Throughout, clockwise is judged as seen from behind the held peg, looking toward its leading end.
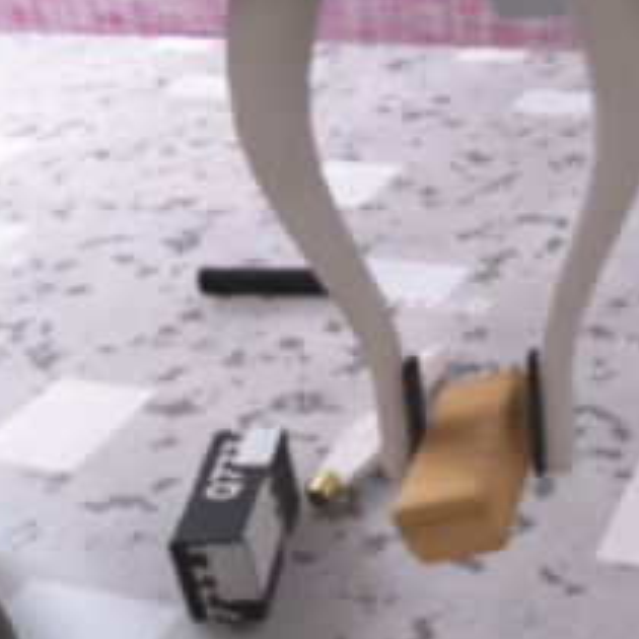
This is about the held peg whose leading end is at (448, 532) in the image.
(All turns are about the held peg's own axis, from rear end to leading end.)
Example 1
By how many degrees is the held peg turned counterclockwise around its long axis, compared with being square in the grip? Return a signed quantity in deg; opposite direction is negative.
-19
